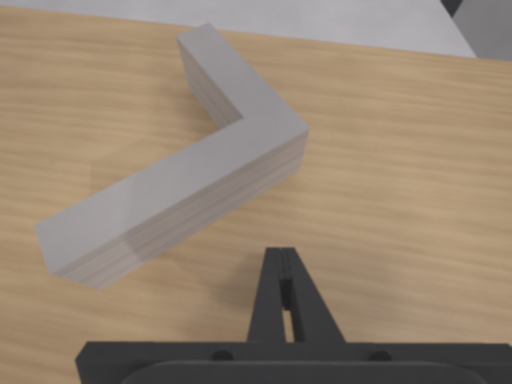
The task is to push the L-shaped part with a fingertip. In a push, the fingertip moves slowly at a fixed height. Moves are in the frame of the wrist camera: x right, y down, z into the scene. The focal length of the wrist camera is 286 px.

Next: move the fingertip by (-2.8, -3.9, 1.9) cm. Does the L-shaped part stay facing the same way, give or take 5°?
Yes.
